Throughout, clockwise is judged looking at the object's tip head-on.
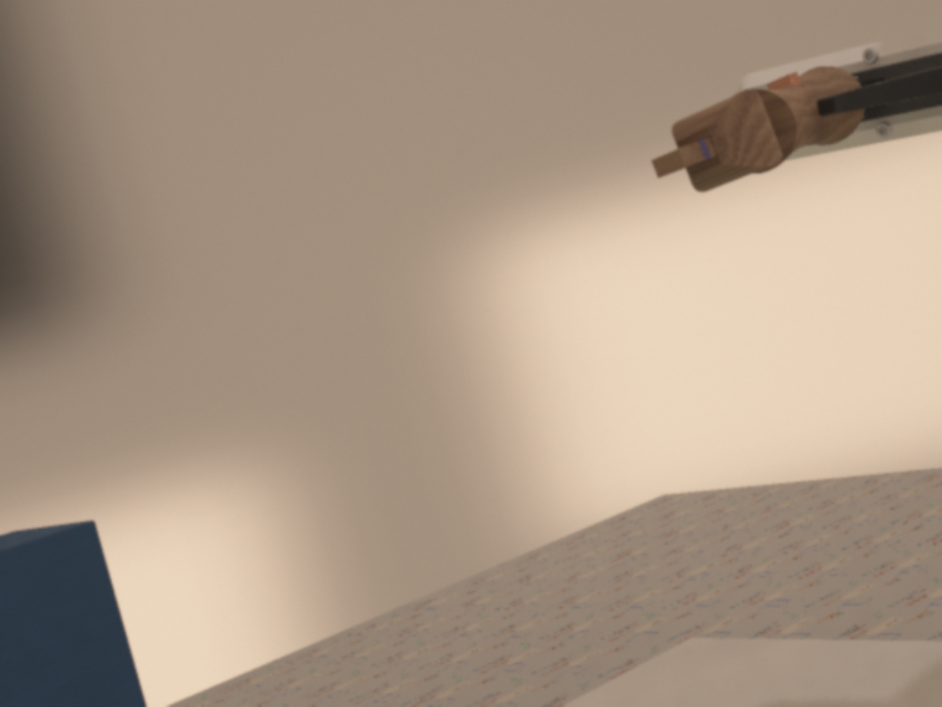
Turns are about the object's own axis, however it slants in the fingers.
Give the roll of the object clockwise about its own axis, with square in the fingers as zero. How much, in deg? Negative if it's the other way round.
-9
